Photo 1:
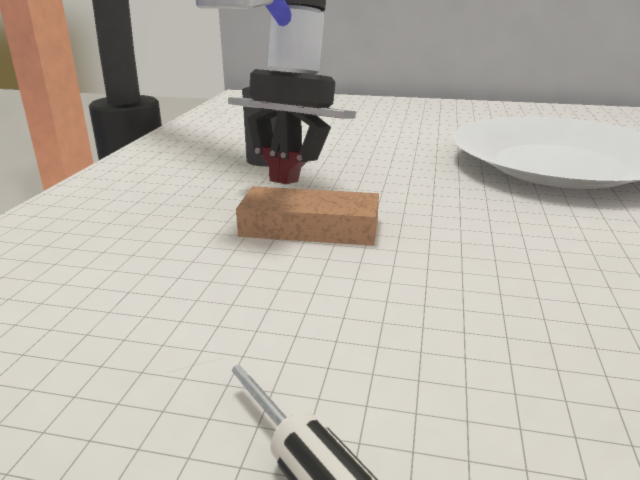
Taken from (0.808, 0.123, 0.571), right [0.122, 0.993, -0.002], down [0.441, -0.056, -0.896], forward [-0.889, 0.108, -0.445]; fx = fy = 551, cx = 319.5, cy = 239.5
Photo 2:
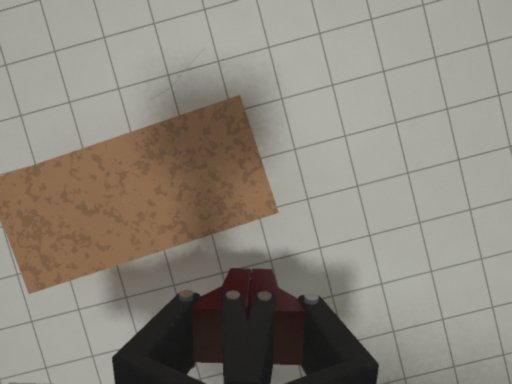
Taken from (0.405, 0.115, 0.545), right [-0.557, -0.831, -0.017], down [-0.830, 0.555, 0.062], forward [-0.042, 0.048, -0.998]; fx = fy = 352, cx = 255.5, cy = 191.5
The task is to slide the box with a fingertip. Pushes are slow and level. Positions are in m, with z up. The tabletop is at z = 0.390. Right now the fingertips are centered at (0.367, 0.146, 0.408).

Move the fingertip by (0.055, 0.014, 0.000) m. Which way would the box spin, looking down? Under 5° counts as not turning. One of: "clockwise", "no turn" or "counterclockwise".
counterclockwise
